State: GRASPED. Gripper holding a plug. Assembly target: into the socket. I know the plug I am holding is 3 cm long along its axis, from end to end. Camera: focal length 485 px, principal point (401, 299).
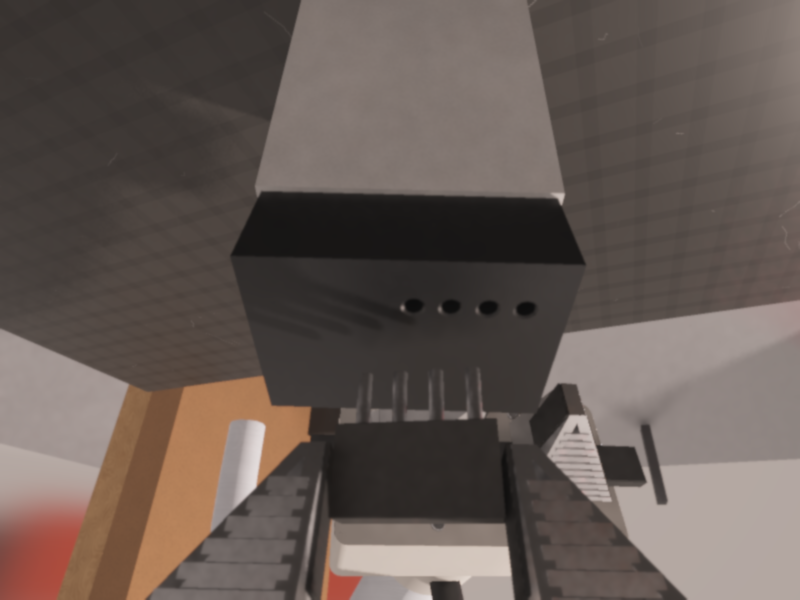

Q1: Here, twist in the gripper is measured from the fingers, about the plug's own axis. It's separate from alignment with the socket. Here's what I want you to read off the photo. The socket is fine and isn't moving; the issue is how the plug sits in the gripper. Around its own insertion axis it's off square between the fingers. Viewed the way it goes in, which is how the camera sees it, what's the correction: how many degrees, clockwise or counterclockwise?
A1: 9 degrees clockwise

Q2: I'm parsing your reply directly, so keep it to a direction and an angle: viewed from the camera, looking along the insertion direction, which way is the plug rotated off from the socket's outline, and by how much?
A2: counterclockwise 11°

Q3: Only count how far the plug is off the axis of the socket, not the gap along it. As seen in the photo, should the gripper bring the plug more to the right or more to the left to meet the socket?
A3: It should bring it more to the right.

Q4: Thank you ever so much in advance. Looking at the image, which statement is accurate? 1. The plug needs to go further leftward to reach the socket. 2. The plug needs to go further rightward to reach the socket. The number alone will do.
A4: 2

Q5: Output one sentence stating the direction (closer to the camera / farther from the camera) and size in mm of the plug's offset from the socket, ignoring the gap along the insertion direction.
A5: The plug is 13 mm farther from the camera.

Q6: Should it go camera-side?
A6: Yes.

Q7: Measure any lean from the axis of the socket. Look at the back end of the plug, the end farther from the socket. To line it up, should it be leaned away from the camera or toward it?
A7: Toward it

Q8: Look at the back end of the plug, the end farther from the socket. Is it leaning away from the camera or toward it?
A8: Away

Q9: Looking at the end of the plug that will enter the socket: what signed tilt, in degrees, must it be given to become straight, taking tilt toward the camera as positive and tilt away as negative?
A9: -17°
